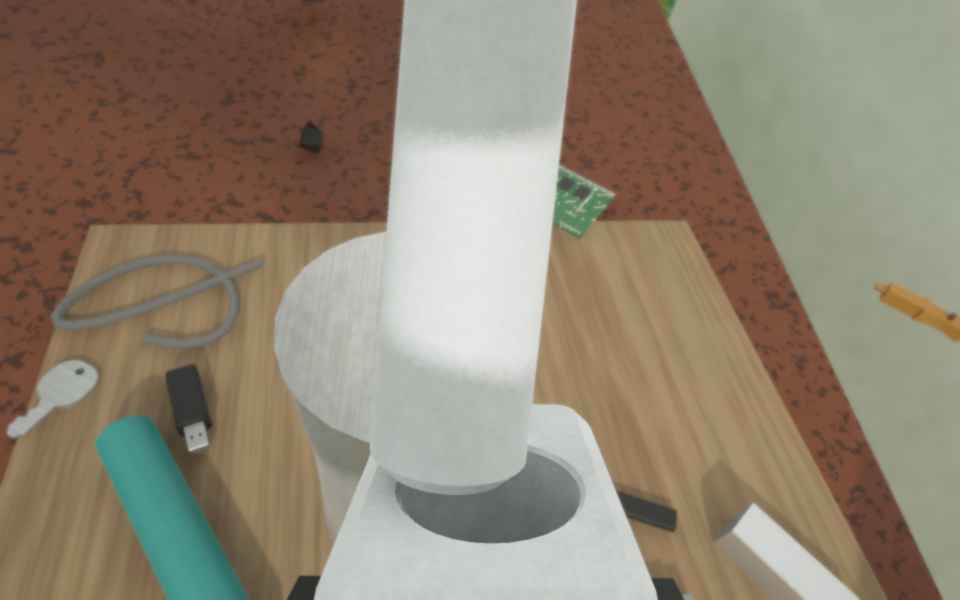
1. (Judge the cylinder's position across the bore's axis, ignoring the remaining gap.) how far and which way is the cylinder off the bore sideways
5 mm left

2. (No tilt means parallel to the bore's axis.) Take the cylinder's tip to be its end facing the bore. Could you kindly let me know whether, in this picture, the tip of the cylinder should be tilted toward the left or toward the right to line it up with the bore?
The tip should be tilted toward the right.

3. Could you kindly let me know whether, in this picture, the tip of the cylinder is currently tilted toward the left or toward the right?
The tip is tilted toward the left.

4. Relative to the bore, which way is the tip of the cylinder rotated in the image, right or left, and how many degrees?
Left, 6 degrees

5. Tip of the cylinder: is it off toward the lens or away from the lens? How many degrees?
Toward the lens, 5°

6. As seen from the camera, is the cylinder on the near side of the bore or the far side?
far

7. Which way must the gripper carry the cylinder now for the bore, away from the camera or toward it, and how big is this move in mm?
Toward the camera, 2 mm.
